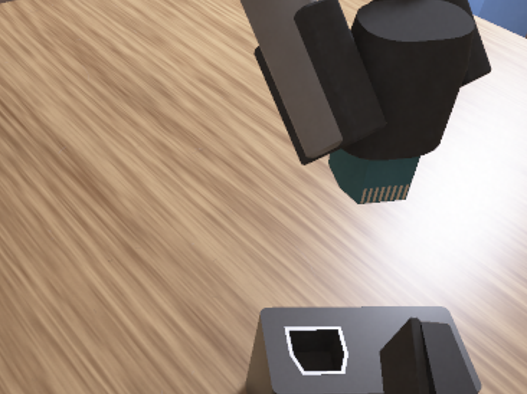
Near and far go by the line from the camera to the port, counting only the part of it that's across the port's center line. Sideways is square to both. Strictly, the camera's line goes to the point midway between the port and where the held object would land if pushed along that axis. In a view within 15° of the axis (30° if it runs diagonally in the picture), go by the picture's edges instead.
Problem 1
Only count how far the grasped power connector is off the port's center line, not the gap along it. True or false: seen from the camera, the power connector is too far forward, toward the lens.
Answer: True
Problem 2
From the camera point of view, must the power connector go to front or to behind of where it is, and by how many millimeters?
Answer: To behind, 0.8 mm
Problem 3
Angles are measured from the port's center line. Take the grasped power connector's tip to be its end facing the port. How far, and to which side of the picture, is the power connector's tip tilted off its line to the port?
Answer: 3° to the right
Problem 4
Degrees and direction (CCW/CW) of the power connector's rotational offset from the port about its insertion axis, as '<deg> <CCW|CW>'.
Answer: 4 CCW
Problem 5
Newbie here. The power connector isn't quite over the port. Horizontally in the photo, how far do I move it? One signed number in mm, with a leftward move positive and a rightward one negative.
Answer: -1.4 mm
